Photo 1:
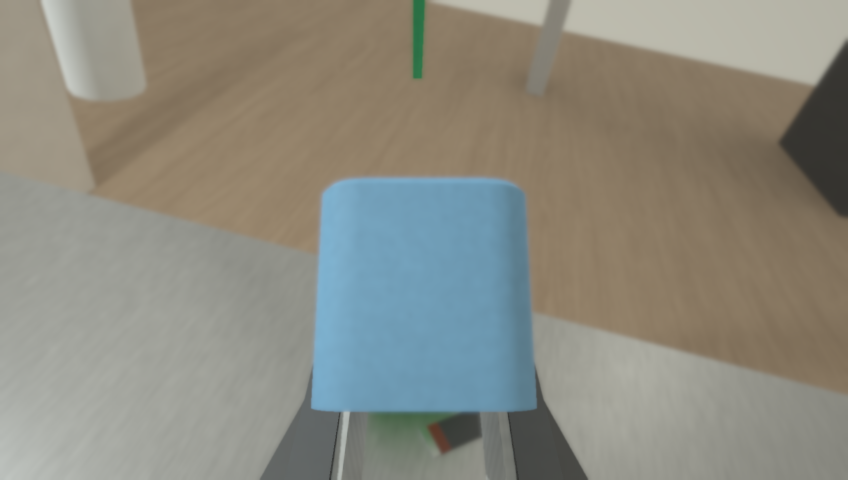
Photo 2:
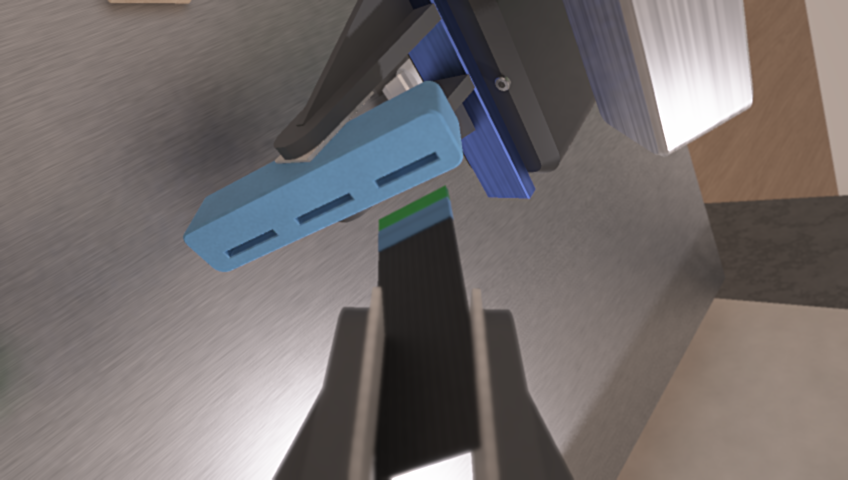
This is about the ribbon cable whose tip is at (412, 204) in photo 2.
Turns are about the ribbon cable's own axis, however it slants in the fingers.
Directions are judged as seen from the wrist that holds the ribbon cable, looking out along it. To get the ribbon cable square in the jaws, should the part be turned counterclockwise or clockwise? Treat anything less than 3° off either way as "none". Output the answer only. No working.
Clockwise
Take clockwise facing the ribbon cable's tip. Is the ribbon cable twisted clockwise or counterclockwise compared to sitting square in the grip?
Clockwise
